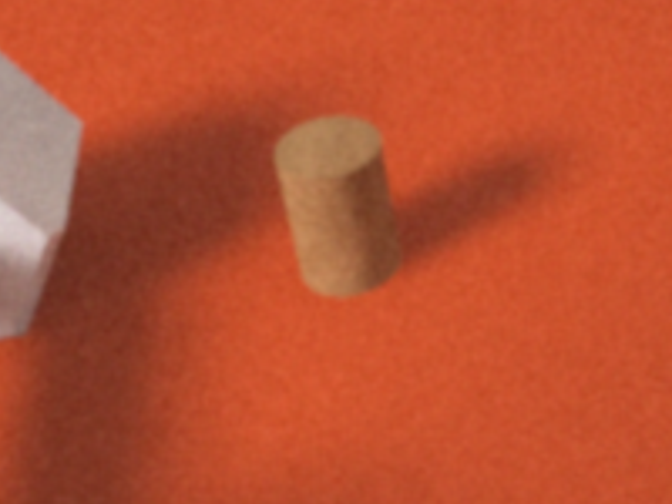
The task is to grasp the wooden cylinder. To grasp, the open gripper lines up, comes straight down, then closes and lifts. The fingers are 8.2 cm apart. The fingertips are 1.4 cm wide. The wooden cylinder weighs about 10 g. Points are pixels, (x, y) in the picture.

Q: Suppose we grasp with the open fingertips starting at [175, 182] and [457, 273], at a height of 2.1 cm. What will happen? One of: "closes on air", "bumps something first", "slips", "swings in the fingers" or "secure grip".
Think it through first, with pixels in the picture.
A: Way in: clear.
The fingers overlap it by 1.5 cm from their tips.
Width at the pads: 2.2 cm
Once gripped, the pads press on it about 15° from head-on.
Weight: about 10 g
Center of mass: [340, 206], 0.9 cm horizontally from the middle of where it's gripped
The pads can hold that.
Answer: secure grip
